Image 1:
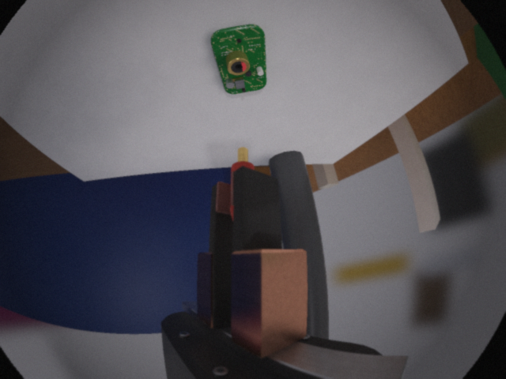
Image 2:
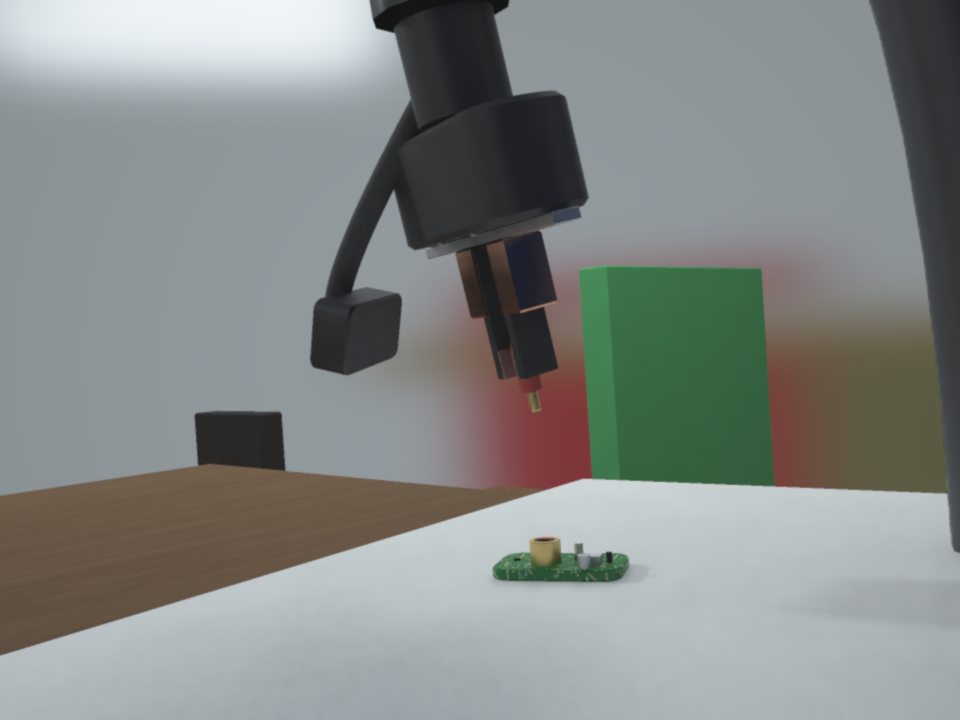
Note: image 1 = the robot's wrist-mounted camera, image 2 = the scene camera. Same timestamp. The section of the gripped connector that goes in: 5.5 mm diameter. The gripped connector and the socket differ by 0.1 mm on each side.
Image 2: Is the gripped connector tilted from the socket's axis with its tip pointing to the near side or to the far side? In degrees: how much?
5 degrees to the far side

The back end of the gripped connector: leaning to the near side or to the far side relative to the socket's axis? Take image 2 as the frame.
Near side

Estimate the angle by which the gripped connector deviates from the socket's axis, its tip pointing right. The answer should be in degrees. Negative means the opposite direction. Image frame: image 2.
10

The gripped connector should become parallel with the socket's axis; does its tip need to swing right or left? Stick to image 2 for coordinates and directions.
Left

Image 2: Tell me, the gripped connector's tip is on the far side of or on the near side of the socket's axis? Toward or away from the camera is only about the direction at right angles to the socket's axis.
Near side

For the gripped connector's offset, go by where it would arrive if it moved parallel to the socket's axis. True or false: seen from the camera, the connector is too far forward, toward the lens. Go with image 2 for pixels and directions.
True

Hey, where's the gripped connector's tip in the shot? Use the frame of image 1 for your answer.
[242, 148]

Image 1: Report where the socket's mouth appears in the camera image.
[238, 67]

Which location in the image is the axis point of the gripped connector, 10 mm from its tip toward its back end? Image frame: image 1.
[242, 165]

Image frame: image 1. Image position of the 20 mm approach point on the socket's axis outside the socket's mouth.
[242, 84]

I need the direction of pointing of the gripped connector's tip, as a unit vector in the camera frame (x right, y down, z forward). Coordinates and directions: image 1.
[0.00, -0.93, 0.37]

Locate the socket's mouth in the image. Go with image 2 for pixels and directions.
[544, 539]

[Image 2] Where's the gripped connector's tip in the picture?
[536, 410]

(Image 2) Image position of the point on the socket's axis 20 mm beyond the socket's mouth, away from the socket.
[542, 501]

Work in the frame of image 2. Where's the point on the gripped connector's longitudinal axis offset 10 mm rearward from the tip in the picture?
[531, 392]

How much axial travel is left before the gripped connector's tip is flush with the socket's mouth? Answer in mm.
67.8 mm

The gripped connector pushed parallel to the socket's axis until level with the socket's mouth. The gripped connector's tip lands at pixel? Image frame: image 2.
[544, 542]

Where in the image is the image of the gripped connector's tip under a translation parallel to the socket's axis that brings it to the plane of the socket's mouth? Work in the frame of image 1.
[229, 71]
